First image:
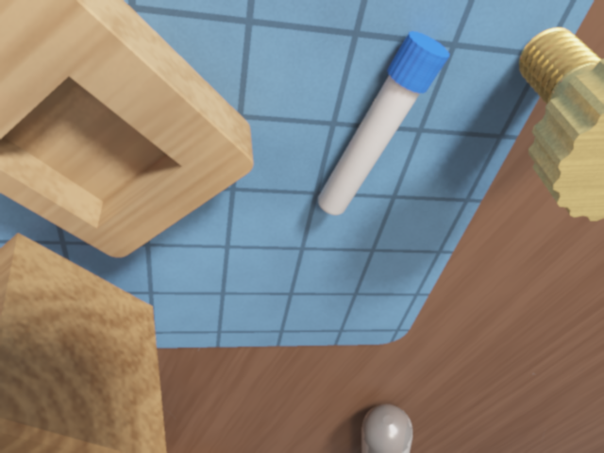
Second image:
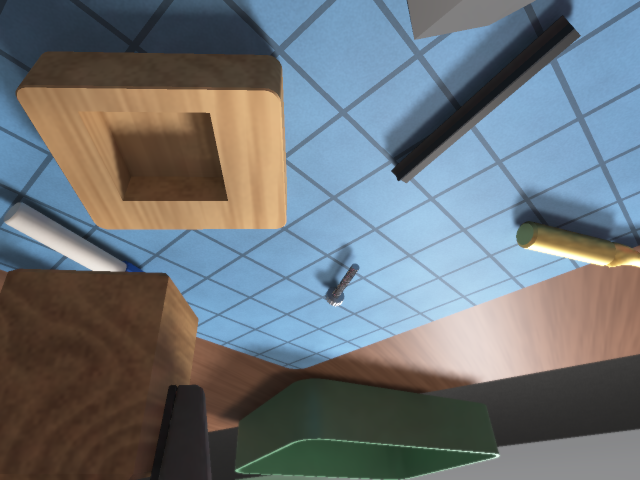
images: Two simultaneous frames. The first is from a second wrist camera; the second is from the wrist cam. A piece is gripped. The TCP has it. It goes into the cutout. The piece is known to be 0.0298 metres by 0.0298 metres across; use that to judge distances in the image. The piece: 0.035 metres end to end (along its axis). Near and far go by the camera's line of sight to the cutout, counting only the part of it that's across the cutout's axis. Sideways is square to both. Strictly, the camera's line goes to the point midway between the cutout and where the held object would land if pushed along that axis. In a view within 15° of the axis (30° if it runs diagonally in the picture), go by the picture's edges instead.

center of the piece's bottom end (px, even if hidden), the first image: (38, 313)
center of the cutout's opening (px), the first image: (84, 162)
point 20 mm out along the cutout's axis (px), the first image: (69, 217)
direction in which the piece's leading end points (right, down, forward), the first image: [-0.28, -0.62, 0.73]
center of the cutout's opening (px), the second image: (161, 161)
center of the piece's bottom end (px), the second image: (119, 294)
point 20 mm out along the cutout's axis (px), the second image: (146, 212)
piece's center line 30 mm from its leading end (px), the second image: (84, 443)
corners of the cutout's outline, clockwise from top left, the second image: (77, 111), (209, 112), (228, 200), (122, 200)
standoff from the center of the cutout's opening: 46 mm
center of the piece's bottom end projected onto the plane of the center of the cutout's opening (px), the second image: (160, 157)
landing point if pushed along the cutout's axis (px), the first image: (81, 164)
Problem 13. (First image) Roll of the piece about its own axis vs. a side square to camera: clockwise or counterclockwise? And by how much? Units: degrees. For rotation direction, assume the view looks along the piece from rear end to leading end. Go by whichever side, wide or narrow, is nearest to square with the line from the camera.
clockwise, 33 degrees
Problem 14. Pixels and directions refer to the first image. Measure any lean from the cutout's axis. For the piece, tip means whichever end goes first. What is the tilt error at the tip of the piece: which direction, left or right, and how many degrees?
Left, 6°
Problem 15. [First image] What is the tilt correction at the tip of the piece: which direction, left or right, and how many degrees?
Right, 6°
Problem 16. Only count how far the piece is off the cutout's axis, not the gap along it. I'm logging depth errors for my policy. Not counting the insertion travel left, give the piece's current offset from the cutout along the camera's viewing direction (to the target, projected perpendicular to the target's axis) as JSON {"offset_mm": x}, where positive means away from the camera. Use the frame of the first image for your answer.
{"offset_mm": 1}
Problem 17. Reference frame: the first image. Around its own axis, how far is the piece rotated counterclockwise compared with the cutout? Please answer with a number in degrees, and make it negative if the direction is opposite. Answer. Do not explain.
-2
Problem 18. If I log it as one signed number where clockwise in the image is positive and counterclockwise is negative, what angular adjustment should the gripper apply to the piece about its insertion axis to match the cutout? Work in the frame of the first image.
-2°
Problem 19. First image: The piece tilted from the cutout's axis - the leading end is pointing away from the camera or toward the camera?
away
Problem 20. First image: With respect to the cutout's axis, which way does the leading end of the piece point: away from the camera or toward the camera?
away
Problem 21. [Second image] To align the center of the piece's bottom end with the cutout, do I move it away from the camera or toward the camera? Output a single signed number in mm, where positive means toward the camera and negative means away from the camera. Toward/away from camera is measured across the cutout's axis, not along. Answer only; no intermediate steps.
-1
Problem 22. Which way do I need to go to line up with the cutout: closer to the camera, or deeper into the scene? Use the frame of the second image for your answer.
Deeper into the scene.
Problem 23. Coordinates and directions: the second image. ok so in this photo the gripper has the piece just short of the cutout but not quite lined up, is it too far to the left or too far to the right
too far to the left
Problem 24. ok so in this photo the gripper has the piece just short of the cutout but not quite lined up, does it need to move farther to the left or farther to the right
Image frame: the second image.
farther to the right
